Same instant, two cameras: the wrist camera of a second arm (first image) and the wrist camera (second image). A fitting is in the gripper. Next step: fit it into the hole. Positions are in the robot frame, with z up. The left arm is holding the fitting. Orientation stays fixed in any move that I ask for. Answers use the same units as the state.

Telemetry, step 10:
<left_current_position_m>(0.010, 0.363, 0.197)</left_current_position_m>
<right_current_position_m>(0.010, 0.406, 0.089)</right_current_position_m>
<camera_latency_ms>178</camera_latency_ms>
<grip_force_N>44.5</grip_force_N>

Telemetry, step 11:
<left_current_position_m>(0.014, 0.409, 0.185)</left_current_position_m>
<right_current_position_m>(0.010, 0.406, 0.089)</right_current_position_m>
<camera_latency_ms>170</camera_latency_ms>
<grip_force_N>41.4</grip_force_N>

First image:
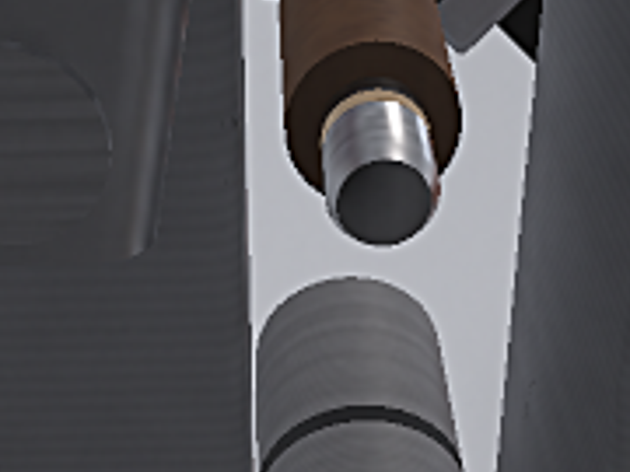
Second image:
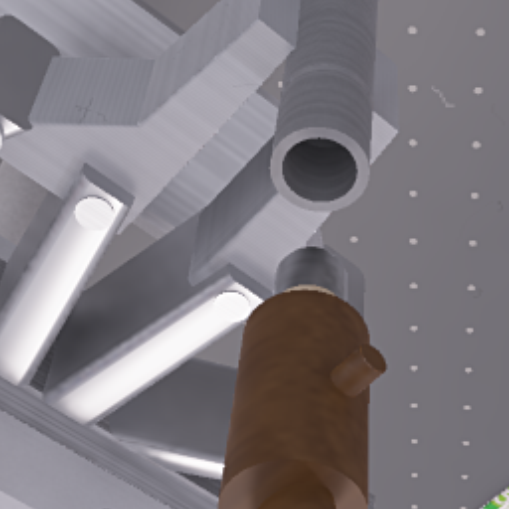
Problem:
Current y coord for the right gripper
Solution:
0.406
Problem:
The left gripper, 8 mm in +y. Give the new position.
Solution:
(0.014, 0.417, 0.185)
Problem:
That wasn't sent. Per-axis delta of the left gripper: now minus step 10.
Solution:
(0.004, 0.046, -0.012)
